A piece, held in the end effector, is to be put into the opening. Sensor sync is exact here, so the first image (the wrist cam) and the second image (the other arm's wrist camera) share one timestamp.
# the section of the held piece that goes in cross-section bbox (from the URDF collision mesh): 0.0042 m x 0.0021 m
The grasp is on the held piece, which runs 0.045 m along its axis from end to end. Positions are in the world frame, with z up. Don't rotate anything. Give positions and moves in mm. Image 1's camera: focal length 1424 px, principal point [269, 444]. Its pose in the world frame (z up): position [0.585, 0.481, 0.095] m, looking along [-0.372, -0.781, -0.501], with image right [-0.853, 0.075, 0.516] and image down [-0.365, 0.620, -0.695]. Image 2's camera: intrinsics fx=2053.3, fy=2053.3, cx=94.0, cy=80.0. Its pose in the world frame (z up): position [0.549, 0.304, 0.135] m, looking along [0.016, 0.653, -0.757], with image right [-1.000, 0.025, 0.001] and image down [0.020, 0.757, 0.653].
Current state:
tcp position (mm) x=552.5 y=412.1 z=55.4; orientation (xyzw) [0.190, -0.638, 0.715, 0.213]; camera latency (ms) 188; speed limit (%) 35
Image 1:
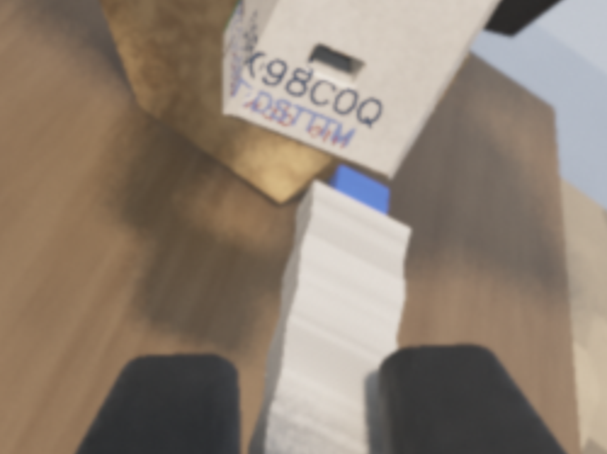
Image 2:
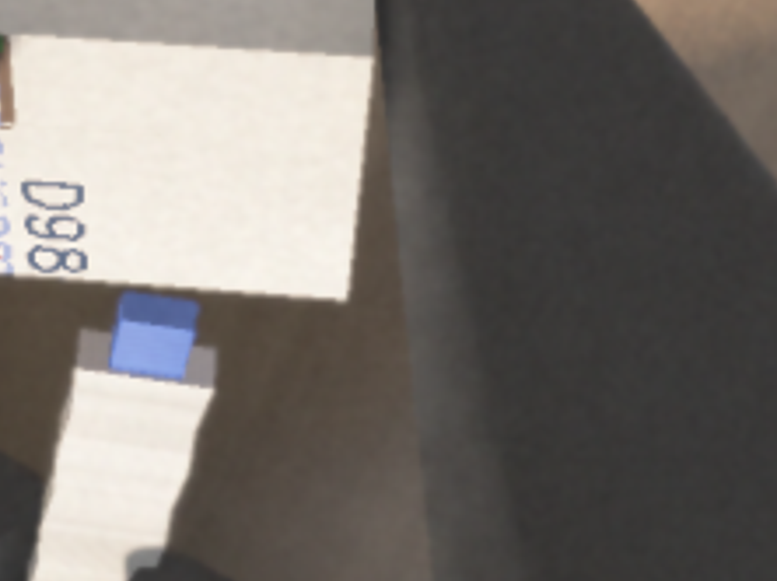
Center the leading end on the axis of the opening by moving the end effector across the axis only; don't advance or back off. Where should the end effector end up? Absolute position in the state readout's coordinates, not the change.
x=553.0 y=412.0 z=54.6

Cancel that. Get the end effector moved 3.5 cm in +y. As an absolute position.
x=552.5 y=447.1 z=55.4
